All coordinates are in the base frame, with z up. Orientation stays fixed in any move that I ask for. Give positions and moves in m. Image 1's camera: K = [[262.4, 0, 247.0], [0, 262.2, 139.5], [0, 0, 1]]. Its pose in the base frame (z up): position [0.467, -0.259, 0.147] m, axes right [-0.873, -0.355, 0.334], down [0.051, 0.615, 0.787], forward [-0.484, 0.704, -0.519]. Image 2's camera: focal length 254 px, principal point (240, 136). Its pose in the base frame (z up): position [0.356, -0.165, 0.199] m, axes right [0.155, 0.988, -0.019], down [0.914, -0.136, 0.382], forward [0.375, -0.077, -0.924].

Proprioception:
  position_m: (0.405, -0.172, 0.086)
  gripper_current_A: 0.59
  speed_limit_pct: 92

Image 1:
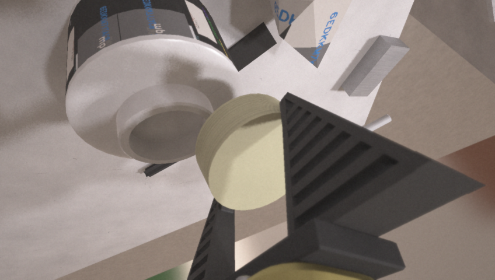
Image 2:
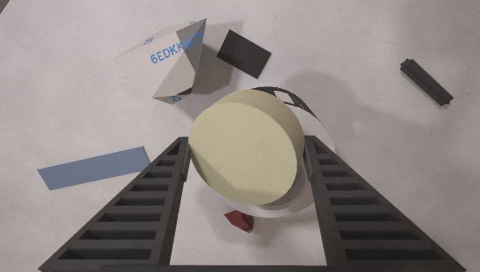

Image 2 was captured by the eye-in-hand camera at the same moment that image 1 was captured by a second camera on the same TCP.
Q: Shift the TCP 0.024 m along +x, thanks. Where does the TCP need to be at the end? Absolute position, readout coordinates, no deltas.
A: (0.429, -0.172, 0.086)
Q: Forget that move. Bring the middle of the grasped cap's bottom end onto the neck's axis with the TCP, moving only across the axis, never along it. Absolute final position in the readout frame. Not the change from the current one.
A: (0.437, -0.164, 0.086)
